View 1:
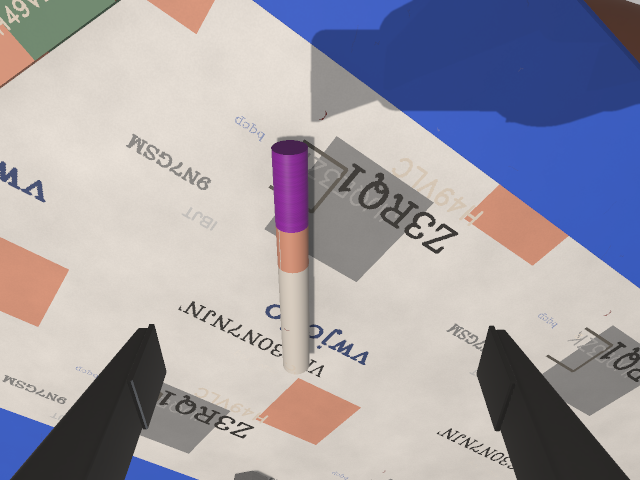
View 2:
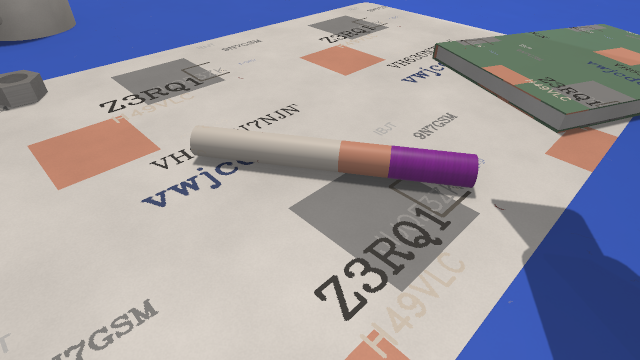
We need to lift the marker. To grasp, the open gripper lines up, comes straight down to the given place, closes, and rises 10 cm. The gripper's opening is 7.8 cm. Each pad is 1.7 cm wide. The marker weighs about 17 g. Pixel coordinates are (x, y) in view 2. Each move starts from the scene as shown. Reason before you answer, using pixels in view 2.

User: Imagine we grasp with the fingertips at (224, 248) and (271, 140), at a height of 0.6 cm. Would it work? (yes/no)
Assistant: Way in: clear.
The fingers overlap it by 1.1 cm from their tips.
Width at the pads: 2.0 cm
Once gripped, the pads press on it head-on.
Weight: about 17 g
Center of mass: (329, 155), 3.3 cm horizontally from the middle of where it's gripped
The pads can hold that.
Answer: yes

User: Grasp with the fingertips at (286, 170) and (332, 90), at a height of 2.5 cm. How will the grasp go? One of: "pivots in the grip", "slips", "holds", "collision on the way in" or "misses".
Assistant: Way in: clear.
Between the pads: nothing. They close 0.9 cm short of it.
Answer: misses

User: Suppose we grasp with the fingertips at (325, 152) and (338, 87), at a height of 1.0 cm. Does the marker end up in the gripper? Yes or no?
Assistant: Way in: a finger hits the marker at (342, 146).
Answer: No
